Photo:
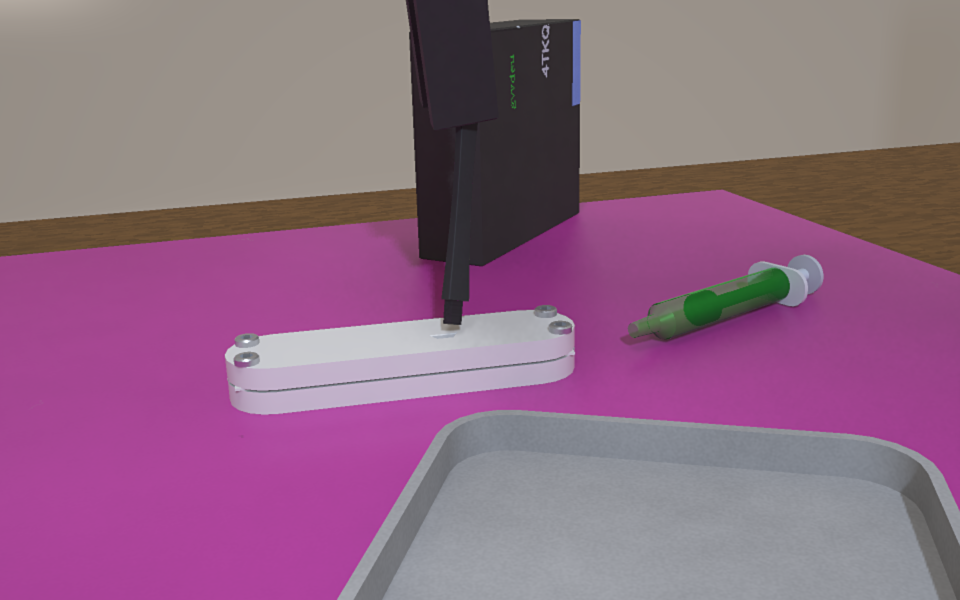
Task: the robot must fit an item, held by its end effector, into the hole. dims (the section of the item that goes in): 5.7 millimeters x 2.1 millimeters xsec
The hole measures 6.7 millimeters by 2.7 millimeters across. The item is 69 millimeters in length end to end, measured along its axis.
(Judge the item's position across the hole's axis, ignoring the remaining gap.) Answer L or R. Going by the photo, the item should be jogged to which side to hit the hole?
L
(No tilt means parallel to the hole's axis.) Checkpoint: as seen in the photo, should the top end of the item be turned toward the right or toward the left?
left
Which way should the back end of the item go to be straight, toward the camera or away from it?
Toward the camera, by 21°.
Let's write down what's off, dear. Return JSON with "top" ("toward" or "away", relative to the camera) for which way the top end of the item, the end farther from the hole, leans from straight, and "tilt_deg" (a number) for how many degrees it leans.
{"top": "away", "tilt_deg": 21}
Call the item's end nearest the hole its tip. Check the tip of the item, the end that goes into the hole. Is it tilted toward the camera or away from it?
Toward the camera
